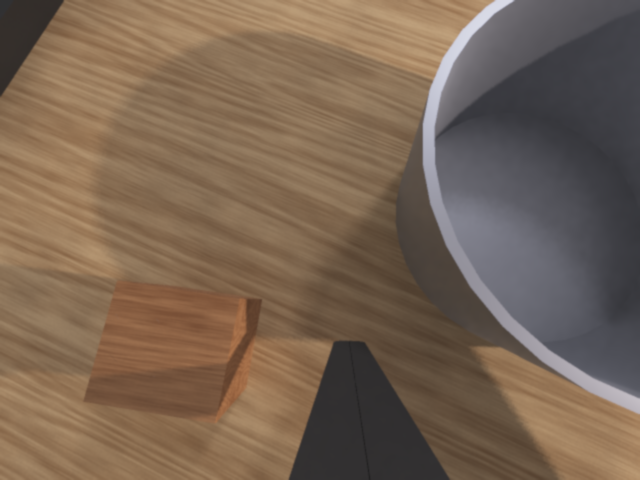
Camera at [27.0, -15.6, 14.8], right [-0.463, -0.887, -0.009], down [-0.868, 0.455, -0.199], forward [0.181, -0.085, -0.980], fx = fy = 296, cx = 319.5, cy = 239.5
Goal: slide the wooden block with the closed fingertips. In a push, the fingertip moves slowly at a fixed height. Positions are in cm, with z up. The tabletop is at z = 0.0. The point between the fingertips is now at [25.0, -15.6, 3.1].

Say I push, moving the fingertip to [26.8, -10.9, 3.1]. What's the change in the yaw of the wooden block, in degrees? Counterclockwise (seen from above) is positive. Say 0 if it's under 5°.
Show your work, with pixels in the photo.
The push goes from [348, 347] to [215, 365].
In the photo, it goes mostly left.
The center of mass is at [189, 340]. Projected to the push's height, it's at [177, 344].
The push's line passes below the center of mass.
Pushing left, below the center of mass, turns it clockwise.
Answer: -13

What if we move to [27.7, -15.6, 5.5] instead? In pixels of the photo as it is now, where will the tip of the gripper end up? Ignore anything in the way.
[314, 280]

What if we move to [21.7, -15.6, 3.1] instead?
[393, 434]
